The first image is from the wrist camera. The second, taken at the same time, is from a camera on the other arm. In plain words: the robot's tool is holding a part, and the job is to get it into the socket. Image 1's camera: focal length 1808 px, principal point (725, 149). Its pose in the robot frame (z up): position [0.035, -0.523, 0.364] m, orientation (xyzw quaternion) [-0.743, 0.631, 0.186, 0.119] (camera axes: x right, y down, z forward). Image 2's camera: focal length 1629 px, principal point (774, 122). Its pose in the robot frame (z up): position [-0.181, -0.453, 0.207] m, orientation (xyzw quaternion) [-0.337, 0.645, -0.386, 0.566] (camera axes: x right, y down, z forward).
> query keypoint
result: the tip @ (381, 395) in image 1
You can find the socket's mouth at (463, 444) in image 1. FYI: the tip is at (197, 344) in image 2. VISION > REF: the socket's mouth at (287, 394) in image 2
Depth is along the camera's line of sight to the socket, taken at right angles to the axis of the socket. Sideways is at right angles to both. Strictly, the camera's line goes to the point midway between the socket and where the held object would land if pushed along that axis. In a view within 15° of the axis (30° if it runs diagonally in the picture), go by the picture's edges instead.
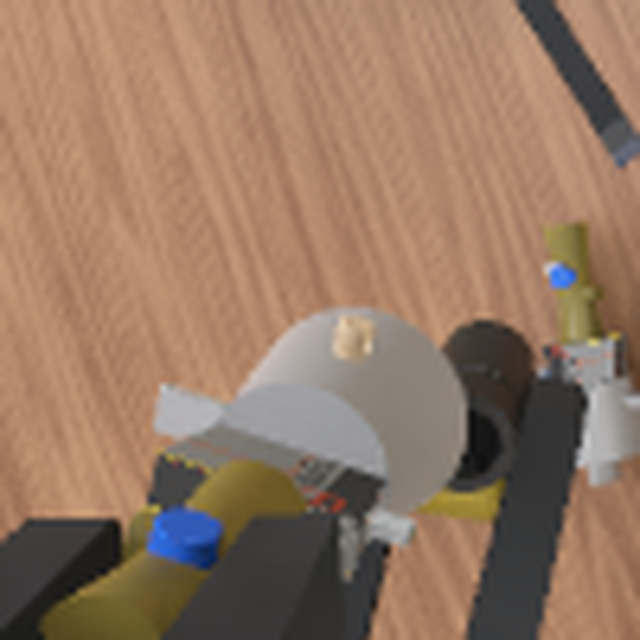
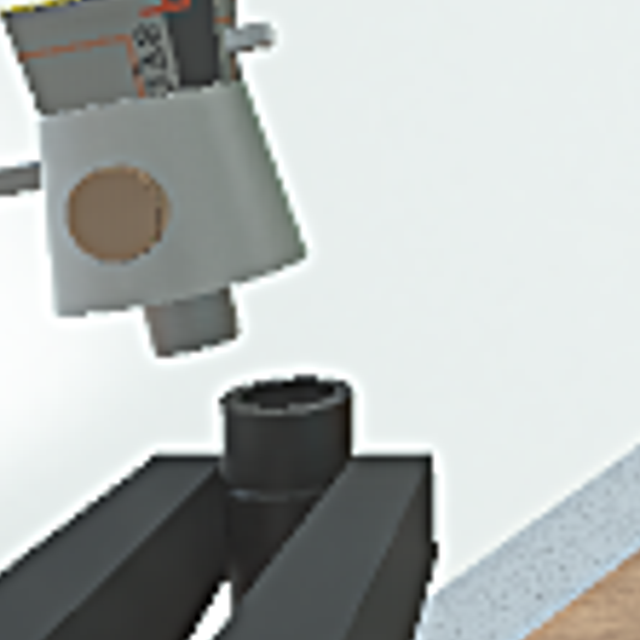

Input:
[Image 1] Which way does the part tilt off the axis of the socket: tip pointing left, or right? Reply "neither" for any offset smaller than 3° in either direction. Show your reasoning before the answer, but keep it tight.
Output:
Tip at (381, 395)
50 mm back along its center line: (172, 593)
If it were straight, that would be at (275, 637)
The difference has a component of 112.5 px left
At about 12.46 px/mm, that's 112.5 / 12.46 = 9.0 mm
Its rear end leans asin(9.0 / 50) = 10° that way, so its tip points right
=> right
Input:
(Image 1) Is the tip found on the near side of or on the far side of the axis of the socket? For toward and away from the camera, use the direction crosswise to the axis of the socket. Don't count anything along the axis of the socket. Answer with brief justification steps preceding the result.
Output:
Image 1: tip at (381, 395), socket at (463, 444)
Image 2: tip at (197, 344), socket at (287, 394)
Let g be the gap along the axis, d the offset away from image 1's camera, and s the offset to the right in image 1
s ≈ -10.2 mm
In image 1 it looks -2.6 mm out along the axis: 0.43 g + 0.9 d + 0.05 s = -2.6
In image 2 it looks 5.4 mm out along the axis: 0.96 g - 0.26 d - 0.11 s = 5.4
Solving: g = 3.4 mm, d = -3.9 mm
=> near side
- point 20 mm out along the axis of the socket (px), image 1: (437, 528)
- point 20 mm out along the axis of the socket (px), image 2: (278, 179)
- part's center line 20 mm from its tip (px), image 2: (151, 138)
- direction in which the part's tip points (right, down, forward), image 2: [0.18, 0.98, 0.11]
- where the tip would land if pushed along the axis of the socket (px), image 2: (199, 378)
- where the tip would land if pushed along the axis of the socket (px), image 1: (386, 382)
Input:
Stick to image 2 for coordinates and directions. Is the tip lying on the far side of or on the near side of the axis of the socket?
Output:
far side
